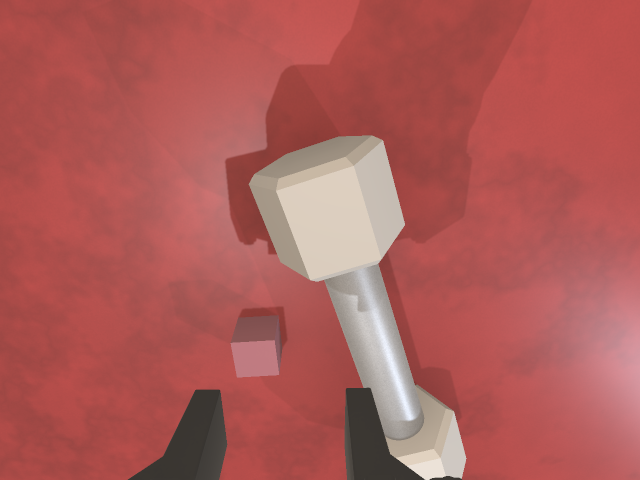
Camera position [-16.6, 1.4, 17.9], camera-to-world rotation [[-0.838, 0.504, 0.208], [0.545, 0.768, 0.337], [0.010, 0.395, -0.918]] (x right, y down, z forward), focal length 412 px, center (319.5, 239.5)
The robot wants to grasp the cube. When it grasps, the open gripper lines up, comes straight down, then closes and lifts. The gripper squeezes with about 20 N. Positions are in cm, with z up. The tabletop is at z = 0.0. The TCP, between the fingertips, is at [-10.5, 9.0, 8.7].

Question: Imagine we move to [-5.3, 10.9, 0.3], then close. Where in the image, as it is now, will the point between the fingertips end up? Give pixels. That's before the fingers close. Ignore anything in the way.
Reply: [234, 355]

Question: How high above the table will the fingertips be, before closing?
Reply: 0.3 cm

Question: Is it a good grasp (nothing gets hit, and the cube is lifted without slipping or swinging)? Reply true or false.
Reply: false

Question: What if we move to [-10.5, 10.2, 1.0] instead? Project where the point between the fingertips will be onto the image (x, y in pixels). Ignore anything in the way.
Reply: [310, 307]

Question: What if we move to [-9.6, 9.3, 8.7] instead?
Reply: [265, 436]
